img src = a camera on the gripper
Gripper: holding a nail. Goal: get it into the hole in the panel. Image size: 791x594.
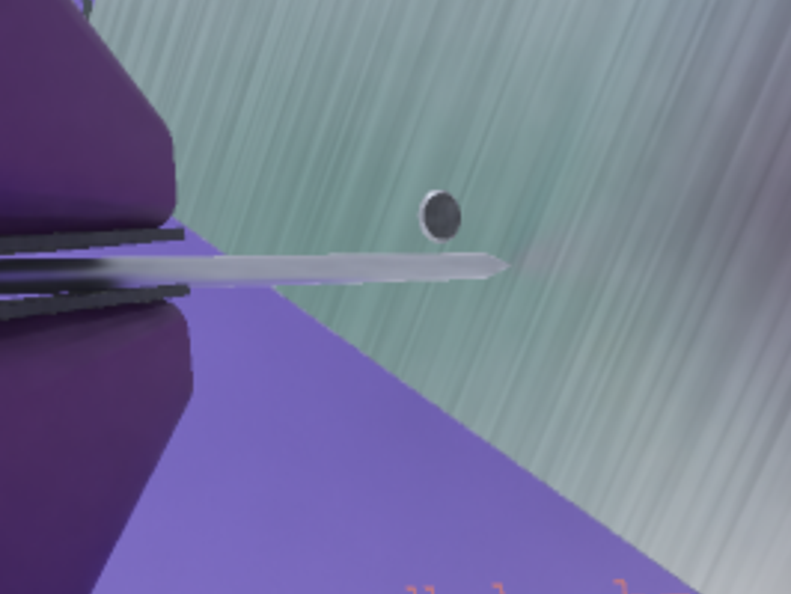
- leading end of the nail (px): (508, 265)
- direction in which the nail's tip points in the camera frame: [0.61, 0.01, 0.79]
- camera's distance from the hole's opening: 11.3 cm
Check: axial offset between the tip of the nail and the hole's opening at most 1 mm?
yes
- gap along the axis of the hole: 0 mm
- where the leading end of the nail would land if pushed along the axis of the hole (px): (509, 264)
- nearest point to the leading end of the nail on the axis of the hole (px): (438, 216)
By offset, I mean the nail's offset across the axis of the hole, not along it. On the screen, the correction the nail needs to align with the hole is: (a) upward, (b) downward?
(a) upward
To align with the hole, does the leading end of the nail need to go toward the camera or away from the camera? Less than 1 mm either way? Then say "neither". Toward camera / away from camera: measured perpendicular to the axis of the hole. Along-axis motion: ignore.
away
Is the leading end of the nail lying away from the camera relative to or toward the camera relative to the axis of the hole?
toward
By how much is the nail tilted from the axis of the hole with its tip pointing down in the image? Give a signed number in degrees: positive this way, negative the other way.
3
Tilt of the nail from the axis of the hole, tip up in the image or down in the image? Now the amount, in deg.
down, 3°
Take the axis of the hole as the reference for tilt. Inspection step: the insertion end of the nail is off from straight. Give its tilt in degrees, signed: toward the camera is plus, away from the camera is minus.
4°
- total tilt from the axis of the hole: 6°
